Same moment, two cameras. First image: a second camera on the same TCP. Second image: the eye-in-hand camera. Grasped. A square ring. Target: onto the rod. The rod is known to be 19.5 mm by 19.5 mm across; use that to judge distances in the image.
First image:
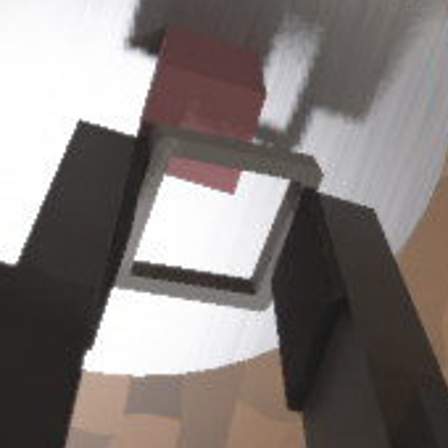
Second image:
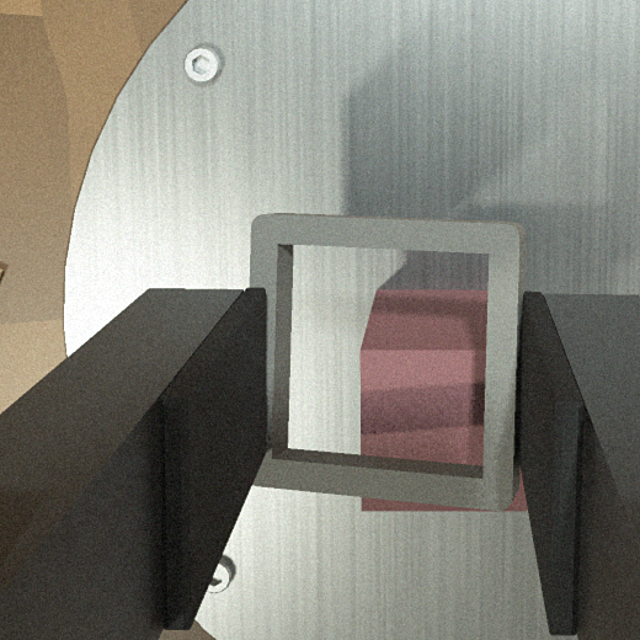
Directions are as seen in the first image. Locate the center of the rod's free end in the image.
(197,130)
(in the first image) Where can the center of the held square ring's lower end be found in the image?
(210,212)
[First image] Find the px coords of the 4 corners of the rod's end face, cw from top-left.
(160,62), (267,94), (233,195), (128,165)
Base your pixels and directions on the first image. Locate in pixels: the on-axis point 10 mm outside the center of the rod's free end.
(196,149)
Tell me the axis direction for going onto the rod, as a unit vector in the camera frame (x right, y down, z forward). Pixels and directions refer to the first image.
[0.00, -0.19, 0.98]
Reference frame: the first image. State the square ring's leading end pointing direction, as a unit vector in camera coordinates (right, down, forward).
[-0.19, -0.36, 0.91]
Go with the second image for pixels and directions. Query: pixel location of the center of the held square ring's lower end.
(390,351)
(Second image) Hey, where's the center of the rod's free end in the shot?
(444,431)
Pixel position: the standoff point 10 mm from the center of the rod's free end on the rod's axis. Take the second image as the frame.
(444,464)
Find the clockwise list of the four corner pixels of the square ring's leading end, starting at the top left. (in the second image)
(268,212), (527,222), (519,498), (261,473)
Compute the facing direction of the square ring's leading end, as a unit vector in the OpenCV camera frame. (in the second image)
[0.23, 0.00, 0.97]
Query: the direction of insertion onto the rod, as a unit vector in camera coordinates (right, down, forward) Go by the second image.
[0.00, -0.12, 0.99]
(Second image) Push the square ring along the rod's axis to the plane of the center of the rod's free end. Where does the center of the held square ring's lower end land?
(393,335)
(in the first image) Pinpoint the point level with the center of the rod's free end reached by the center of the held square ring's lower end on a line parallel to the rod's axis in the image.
(210,198)
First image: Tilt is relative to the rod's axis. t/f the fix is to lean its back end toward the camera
true
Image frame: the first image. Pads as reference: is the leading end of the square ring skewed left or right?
Left
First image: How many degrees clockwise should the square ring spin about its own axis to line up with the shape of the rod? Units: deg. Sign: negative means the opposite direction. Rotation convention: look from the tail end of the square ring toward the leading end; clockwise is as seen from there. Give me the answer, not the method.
-1
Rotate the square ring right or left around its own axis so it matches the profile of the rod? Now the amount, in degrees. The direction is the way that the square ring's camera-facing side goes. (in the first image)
1 degree left
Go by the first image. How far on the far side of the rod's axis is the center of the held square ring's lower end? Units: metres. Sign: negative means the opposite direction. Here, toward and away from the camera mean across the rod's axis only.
0.0126
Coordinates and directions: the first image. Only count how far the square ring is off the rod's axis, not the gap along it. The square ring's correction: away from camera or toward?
Toward the camera.
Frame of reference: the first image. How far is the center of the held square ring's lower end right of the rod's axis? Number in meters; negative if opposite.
0.0025
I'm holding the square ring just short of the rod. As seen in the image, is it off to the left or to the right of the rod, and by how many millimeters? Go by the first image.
To the right, 2.5 mm
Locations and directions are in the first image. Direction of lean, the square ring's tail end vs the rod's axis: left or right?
Right
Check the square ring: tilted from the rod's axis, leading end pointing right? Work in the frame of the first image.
No
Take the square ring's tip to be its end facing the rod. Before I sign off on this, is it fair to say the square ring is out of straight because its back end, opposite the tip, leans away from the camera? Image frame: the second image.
No
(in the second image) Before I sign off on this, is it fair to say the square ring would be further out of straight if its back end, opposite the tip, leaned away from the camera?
No
